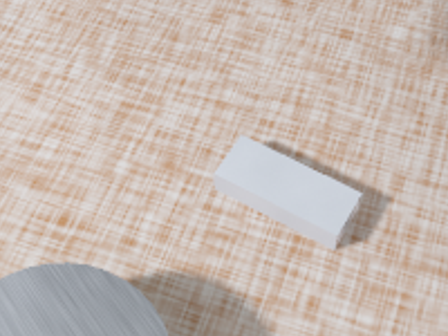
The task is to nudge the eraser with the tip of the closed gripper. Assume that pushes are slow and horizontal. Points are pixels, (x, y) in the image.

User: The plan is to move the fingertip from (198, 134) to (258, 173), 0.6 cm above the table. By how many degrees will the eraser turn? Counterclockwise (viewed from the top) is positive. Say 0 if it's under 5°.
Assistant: 0

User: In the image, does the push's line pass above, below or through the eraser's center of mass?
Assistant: Through it

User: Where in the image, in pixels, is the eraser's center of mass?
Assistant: (286, 190)

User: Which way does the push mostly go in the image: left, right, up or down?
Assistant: right
